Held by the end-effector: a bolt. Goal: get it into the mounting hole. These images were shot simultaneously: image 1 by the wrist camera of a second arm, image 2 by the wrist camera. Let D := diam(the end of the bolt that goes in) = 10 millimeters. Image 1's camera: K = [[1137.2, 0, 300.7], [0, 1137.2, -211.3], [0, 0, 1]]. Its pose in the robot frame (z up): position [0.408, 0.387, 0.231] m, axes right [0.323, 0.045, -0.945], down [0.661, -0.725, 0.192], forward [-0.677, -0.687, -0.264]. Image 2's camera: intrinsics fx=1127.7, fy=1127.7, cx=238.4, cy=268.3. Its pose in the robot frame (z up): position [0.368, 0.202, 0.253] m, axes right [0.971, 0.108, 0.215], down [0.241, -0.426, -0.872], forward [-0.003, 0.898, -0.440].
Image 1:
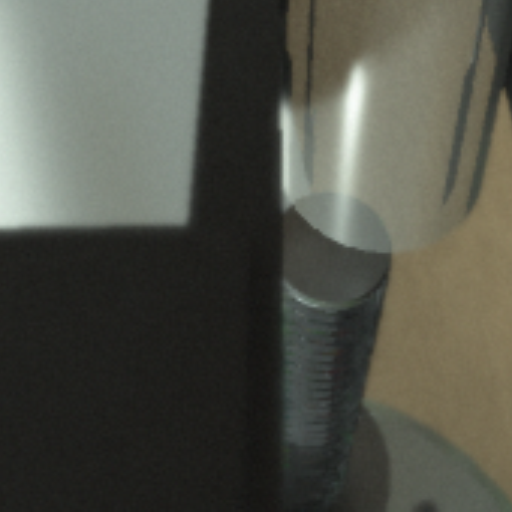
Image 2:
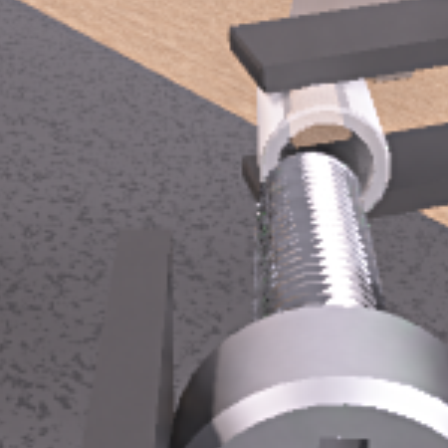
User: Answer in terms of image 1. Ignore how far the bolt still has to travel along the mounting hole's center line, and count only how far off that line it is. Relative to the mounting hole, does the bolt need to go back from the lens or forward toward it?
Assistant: Forward toward the lens, 2 mm.
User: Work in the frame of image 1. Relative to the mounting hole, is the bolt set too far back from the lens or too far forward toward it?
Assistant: Too far back from the lens, 2 mm.
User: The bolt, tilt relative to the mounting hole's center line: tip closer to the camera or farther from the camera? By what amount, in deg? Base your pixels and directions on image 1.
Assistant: closer, 1°
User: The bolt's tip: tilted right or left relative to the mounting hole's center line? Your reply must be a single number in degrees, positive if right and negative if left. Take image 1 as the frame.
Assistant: 2
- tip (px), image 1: [330, 245]
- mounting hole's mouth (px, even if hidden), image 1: [379, 160]
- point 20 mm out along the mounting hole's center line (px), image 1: [362, 310]
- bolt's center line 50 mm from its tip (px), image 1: [292, 497]
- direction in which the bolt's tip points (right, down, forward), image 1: [0.06, -0.78, -0.62]
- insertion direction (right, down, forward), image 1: [0.02, -0.79, -0.61]
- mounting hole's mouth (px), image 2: [325, 170]
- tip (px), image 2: [309, 200]
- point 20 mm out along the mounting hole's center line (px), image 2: [339, 249]
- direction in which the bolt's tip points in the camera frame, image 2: [0.03, -0.40, 0.91]
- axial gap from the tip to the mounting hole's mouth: 14 mm
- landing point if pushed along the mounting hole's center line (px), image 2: [302, 148]
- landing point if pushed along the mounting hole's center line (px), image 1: [339, 132]
